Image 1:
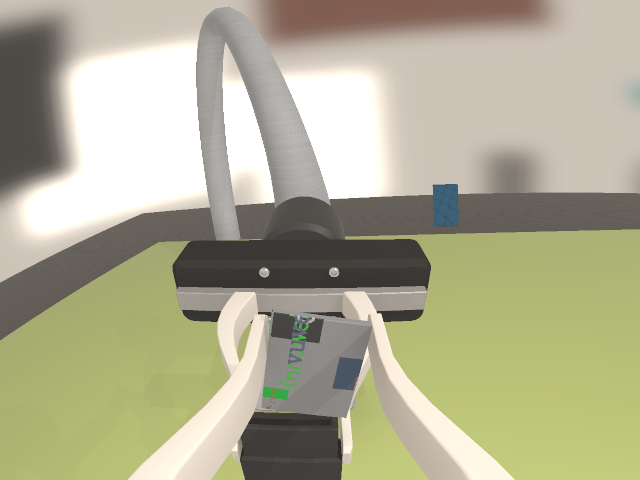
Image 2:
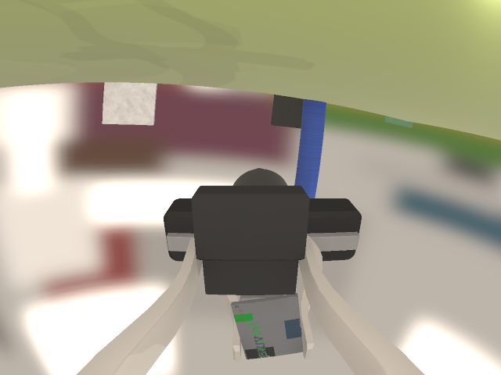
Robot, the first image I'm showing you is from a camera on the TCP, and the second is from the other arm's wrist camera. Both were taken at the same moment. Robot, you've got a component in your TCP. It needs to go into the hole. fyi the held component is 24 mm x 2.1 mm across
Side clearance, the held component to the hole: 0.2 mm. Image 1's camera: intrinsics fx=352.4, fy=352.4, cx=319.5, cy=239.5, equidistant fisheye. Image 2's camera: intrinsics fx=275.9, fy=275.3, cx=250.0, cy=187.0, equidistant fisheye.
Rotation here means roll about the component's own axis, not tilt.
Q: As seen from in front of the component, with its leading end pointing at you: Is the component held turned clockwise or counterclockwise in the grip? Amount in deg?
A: 0°
